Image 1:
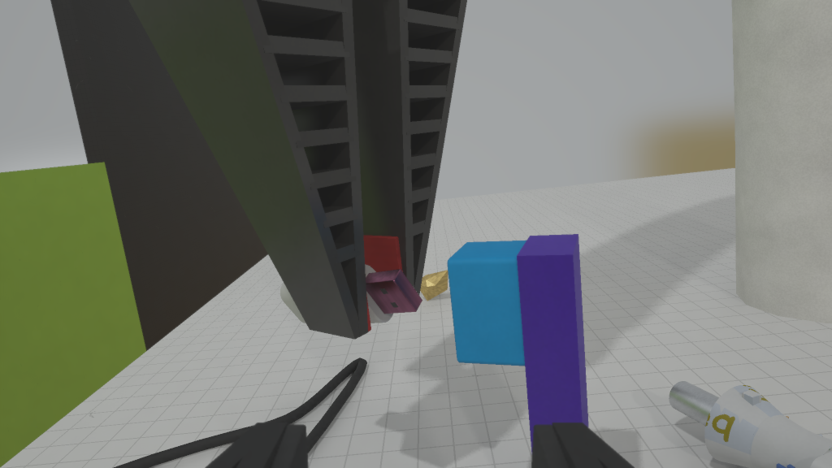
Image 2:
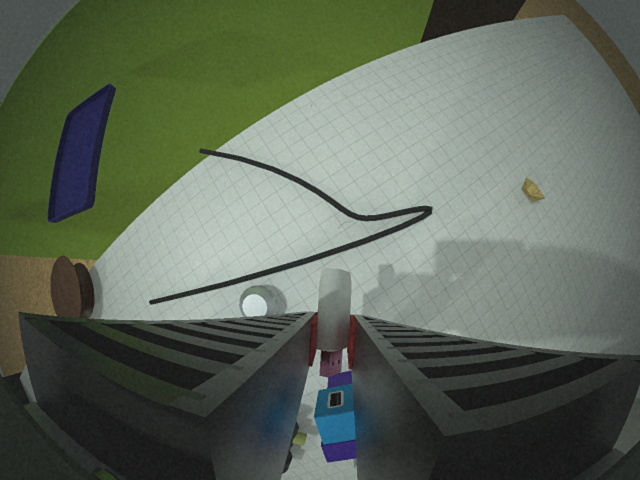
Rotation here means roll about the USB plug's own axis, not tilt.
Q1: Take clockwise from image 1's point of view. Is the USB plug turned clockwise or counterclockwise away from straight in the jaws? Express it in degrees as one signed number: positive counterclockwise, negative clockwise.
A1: 28

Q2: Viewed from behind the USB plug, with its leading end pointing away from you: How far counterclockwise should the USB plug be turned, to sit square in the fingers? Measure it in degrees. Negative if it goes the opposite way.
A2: 28
